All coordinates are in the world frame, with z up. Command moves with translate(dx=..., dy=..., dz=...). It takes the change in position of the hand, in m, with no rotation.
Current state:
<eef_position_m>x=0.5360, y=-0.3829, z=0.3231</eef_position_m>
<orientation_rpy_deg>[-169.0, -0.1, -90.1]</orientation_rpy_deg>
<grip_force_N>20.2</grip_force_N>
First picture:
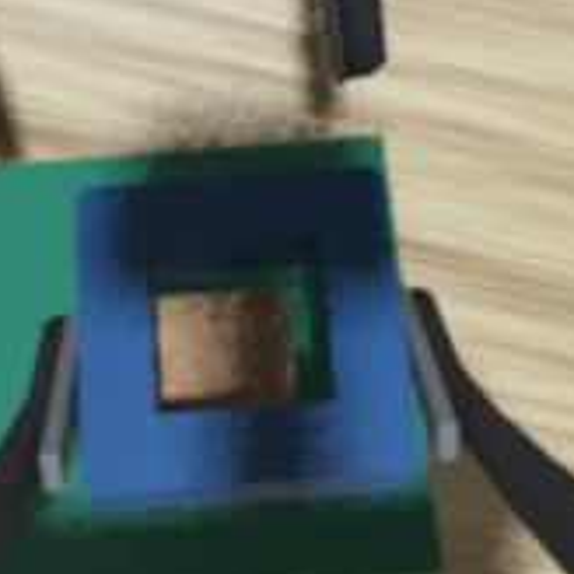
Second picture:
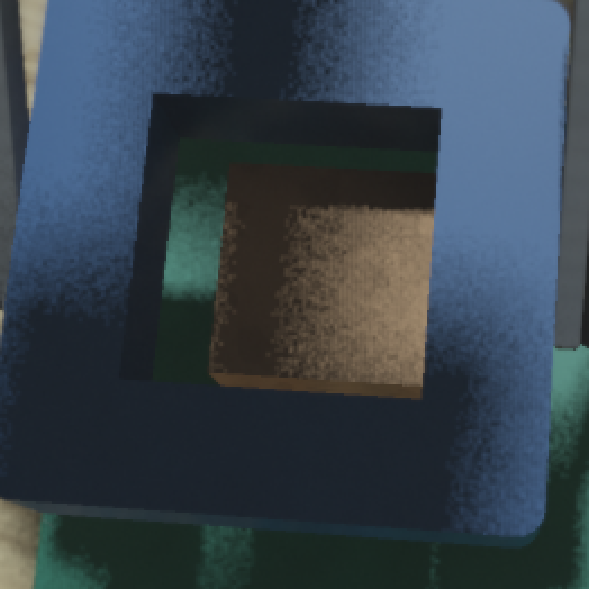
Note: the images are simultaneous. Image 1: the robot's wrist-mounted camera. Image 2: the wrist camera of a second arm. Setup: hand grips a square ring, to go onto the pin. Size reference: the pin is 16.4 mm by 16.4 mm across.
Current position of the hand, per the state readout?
x=0.5360, y=-0.3829, z=0.3231
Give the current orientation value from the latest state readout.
[-169.0, -0.1, -90.1]
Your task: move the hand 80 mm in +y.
translate(dx=0.0000, dy=0.0800, dz=0.0000)
